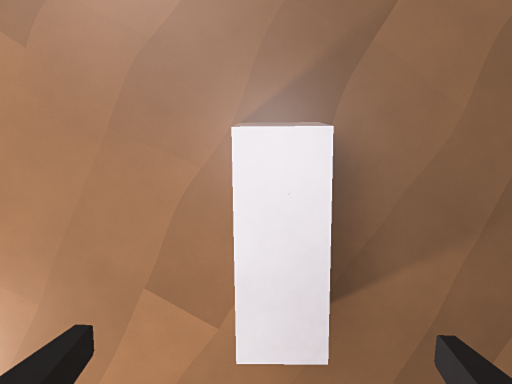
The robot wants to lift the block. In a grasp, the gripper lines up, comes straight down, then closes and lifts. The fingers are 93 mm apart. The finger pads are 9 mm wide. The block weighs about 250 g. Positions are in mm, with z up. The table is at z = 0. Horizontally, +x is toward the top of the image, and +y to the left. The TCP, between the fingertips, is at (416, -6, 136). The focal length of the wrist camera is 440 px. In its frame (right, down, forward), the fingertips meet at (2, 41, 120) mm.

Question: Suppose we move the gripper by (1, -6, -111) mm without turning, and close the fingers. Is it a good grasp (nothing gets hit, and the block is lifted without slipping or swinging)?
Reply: Yes
